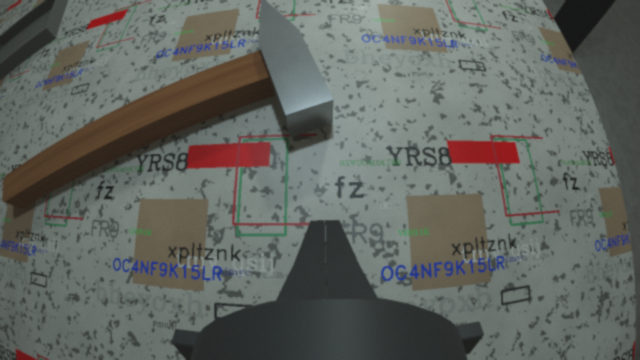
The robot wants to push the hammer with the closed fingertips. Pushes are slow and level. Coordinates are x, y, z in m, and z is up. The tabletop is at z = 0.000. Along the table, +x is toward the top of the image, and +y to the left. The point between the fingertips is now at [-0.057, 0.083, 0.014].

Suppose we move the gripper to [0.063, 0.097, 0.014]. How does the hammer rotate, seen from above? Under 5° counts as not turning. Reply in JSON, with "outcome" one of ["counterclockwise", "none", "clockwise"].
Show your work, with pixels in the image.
The push goes from [324, 223] to [301, 32].
In the image, it goes mostly up.
The center of mass is at [262, 75].
The push's line passes right of the center of mass.
Pushing up, right of the center of mass, turns it counterclockwise.
Answer: {"outcome": "counterclockwise"}

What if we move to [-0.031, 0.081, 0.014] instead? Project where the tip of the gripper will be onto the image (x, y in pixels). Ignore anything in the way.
[327, 171]
